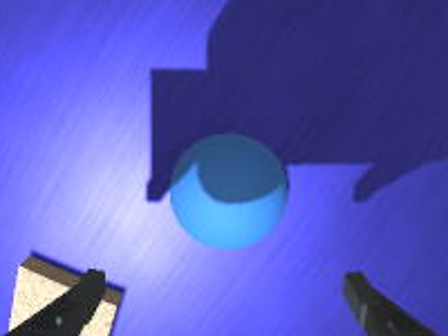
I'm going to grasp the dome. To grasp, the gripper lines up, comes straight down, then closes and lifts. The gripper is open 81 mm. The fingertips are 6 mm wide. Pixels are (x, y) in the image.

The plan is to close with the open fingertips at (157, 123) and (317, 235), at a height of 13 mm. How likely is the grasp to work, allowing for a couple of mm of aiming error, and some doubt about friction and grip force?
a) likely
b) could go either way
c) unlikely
b
